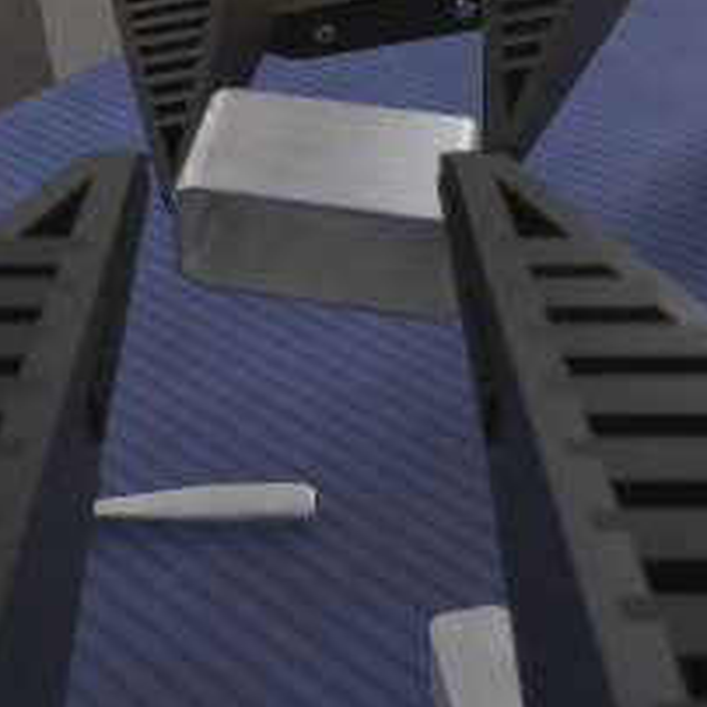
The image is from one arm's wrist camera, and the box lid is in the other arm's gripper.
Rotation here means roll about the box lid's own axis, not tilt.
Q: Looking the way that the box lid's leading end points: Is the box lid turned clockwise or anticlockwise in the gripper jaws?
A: Anticlockwise
